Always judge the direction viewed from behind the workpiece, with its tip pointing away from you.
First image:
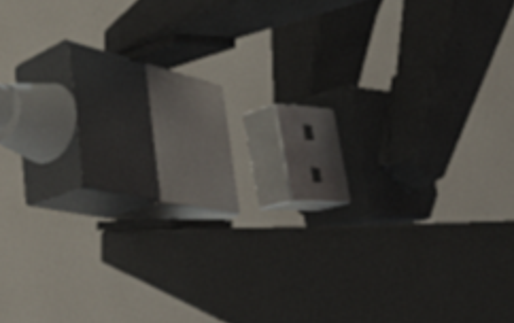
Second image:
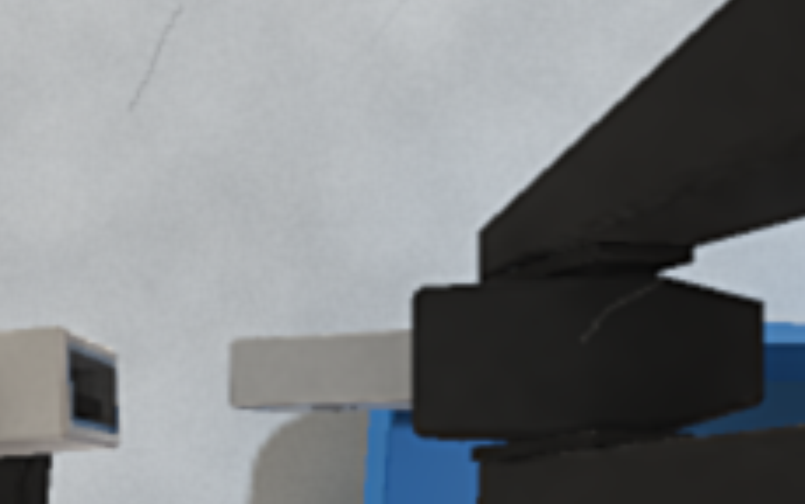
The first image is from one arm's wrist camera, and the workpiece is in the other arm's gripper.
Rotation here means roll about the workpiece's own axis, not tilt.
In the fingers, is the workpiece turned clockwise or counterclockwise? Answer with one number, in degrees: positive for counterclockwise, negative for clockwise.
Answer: 3
